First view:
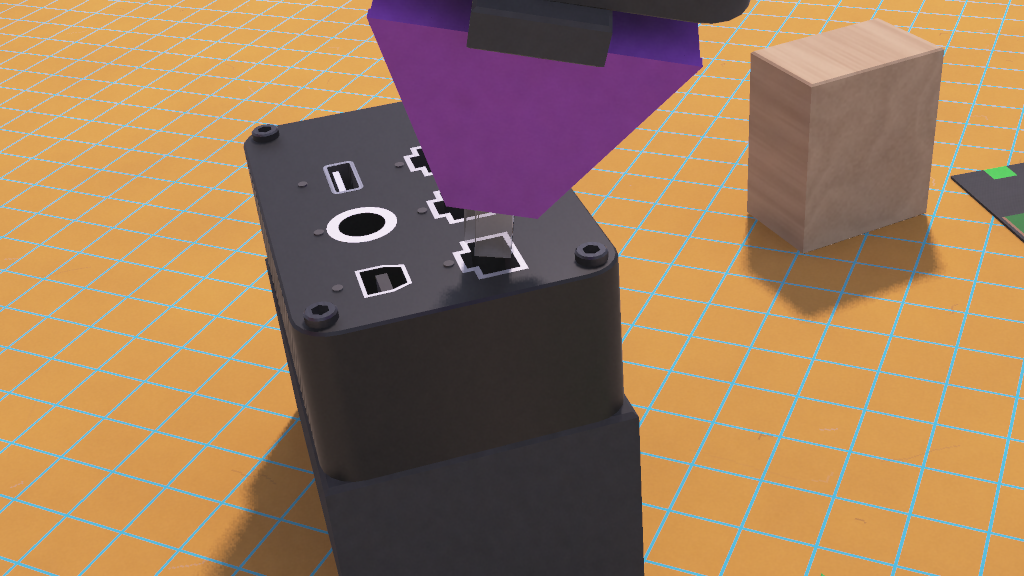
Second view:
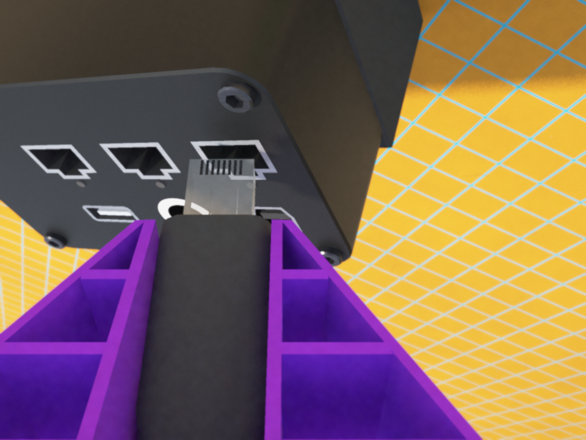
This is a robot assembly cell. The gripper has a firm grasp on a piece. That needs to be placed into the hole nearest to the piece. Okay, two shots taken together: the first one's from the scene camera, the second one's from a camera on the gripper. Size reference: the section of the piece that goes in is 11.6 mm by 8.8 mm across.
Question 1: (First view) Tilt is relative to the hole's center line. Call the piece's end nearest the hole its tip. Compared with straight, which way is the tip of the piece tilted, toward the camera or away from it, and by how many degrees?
Away from the camera, 16°
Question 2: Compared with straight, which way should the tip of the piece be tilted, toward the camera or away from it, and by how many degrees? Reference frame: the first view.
Toward the camera, 16°
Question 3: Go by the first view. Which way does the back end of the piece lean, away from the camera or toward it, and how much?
Toward the camera, 16 degrees.
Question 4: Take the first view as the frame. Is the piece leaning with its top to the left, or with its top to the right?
Top to the right
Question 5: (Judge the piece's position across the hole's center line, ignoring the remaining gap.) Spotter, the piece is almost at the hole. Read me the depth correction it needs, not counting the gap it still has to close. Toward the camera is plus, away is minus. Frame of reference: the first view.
+1 mm
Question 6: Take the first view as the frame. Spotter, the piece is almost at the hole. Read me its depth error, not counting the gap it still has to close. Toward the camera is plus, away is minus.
-1 mm
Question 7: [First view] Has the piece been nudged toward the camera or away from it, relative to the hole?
Away from it
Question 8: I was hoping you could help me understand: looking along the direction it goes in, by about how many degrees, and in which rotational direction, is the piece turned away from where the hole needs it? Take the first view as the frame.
20° clockwise
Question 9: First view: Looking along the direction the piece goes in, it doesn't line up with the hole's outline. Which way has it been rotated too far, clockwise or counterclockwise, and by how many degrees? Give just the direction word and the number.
clockwise 20
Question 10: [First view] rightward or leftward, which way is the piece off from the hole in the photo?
rightward
